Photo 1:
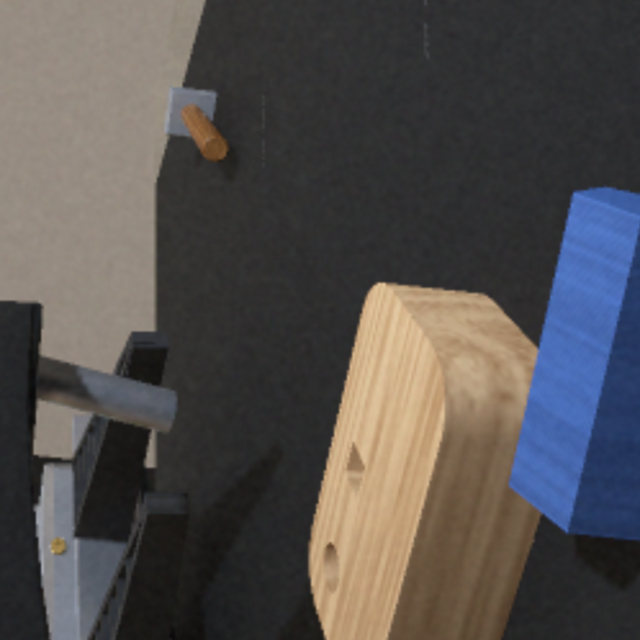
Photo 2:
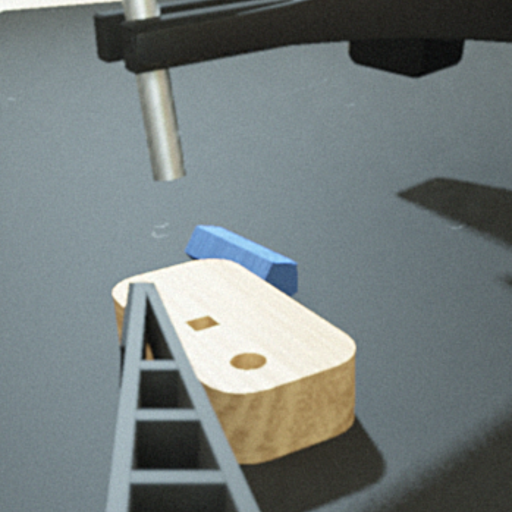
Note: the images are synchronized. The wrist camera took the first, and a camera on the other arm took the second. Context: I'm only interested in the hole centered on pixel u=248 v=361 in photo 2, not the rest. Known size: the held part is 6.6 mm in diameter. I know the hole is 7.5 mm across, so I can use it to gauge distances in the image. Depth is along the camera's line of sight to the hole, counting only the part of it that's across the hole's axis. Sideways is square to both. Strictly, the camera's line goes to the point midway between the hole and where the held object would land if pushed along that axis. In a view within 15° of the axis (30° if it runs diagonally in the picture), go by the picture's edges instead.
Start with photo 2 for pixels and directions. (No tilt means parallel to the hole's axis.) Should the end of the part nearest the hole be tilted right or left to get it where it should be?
left

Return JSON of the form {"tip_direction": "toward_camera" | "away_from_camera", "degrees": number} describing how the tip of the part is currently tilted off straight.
{"tip_direction": "toward_camera", "degrees": 8}

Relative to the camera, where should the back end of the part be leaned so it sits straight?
Toward the camera

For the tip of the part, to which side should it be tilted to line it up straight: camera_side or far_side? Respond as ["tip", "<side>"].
["tip", "far_side"]

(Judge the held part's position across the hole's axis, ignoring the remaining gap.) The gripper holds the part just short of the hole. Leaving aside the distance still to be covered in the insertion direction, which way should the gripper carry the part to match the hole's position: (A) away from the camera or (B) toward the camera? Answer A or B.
B

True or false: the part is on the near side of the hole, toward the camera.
False

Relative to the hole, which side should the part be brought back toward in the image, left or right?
Right

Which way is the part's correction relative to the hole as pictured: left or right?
Right

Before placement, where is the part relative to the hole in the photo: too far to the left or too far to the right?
It's too far to the left.
